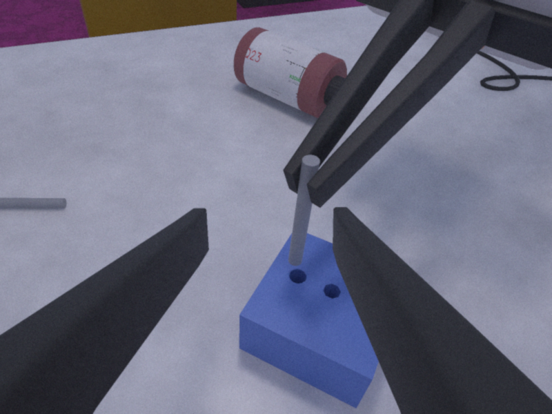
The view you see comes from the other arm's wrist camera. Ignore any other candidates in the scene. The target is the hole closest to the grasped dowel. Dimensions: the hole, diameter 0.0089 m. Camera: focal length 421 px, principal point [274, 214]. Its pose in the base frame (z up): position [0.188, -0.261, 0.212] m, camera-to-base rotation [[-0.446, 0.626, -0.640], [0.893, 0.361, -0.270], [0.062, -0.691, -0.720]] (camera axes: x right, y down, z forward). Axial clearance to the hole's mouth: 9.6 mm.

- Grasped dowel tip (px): [295, 260]
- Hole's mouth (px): [297, 275]
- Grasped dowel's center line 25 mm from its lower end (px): [300, 227]
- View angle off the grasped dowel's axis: 38 deg
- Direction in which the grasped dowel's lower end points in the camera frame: [-0.06, 0.69, 0.72]
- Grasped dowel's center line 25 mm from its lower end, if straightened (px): [300, 227]
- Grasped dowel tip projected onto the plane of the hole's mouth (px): [293, 271]
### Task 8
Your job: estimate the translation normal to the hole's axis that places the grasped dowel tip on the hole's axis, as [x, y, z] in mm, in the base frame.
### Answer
[1.3, 3.2, 0.0]
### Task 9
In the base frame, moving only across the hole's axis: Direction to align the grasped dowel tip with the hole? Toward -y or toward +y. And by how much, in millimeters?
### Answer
3.2 mm +y
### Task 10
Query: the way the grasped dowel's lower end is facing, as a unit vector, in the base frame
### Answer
[0.00, 0.00, -1.00]
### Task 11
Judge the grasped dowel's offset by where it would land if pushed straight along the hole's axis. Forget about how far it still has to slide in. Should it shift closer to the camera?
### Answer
Yes
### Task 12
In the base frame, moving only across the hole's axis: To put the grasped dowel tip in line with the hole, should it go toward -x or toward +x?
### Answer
+x
